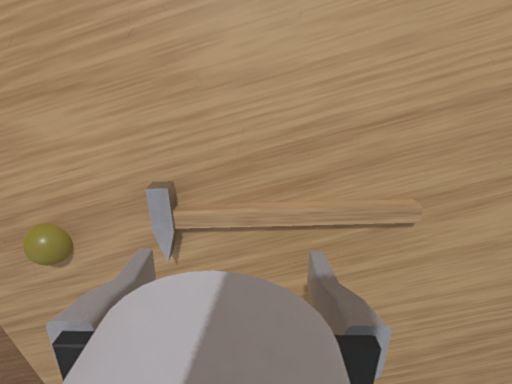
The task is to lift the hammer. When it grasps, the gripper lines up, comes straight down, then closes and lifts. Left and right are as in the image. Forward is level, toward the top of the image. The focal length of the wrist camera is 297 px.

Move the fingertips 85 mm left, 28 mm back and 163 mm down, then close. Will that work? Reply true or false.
true

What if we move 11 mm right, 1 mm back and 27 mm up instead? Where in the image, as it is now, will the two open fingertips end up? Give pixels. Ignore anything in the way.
(160, 306) and (346, 309)

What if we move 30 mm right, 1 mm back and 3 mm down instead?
(218, 262) and (368, 264)

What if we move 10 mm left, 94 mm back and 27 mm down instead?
(169, 359) and (277, 360)

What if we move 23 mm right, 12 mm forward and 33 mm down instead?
(211, 211) and (340, 213)

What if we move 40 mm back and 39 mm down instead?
(181, 281) and (294, 282)

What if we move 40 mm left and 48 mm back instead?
(89, 341) and (226, 343)

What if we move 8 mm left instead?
(137, 264) and (291, 267)
